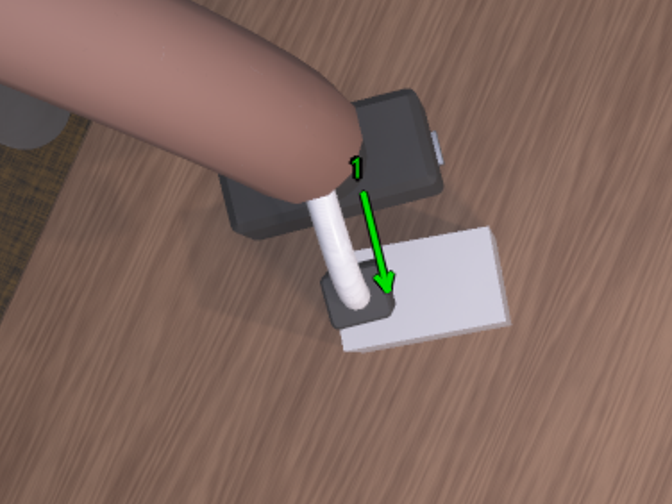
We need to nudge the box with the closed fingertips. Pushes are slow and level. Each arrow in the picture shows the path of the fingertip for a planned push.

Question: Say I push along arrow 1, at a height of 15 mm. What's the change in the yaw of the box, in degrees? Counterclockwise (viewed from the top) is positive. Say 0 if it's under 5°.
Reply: 16

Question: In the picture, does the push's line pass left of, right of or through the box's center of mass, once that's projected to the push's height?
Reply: Left of it

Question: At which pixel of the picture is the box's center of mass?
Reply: [423, 292]

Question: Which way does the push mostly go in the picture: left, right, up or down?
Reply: down
